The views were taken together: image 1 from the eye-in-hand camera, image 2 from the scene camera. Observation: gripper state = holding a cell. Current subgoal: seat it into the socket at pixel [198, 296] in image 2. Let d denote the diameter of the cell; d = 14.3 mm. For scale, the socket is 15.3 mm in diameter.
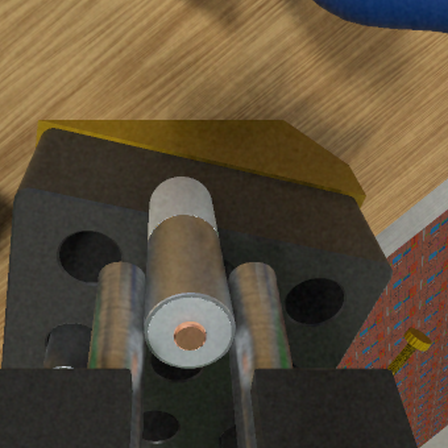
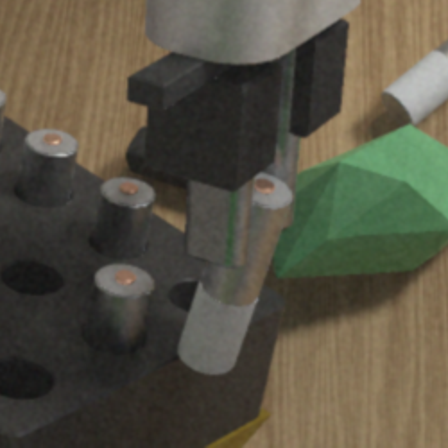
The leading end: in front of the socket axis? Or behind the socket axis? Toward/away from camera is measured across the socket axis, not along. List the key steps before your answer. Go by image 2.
Image 2: leading end at (206, 355), socket at (198, 296)
Image 1: leading end at (180, 206), socket at (90, 259)
Let g be the gap along the axis, d the offset away from image 2's camera, and s the offset to the right in image 2
s ≈ 5.0 mm
In image 2 it looks -13.6 mm out along the axis: 0.84 g + 0.54 d = -13.6
In image 1 it looks 17.8 mm across the axis (right is positive): -0.8 d - 0.61 s = 17.8
Solving: g = 0.6 mm, d = -26.1 mm
Answer: In front
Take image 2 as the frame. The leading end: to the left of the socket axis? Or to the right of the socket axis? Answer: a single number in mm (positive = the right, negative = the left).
5.0
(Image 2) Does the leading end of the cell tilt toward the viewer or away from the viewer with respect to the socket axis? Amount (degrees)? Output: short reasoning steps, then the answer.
Leading end at (206, 355)
50 mm back along its center line: (263, 188)
If it were straight, that would be at (244, 177)
The difference has a component of 5.3 px toward the viewer
At about 2.12 px/mm, that's 5.3 / 2.12 = 2.5 mm
Its tail end leans asin(2.5 / 50) = 3° that way, so its leading end points away from the viewer
Answer: Away, 3°
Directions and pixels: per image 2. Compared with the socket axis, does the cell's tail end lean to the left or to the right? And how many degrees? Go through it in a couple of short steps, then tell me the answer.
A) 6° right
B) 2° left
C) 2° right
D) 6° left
Leading end at (206, 355)
50 mm back along its center line: (263, 188)
If it were straight, that would be at (244, 177)
The difference has a component of 20.6 px to the right
At about 4.32 px/mm, that's 20.6 / 4.32 = 4.8 mm
Its tail end leans asin(4.8 / 50) = 6° that way, so its leading end points to the left
Answer: A
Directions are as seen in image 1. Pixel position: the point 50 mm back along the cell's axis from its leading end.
(189, 333)
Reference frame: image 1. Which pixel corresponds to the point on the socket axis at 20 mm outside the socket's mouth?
(80, 310)
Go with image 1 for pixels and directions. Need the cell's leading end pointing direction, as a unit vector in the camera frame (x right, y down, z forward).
[-0.01, -0.55, 0.83]
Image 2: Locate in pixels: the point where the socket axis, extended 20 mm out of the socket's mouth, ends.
(212, 229)
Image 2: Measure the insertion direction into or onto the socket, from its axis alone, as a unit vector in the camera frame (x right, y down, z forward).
[-0.22, 0.91, 0.36]
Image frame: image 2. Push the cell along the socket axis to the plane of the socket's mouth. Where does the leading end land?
(205, 358)
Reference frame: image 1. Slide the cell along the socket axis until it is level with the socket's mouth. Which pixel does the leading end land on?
(180, 204)
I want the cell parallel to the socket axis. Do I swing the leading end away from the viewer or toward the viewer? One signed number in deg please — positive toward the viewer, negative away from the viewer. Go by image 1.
6
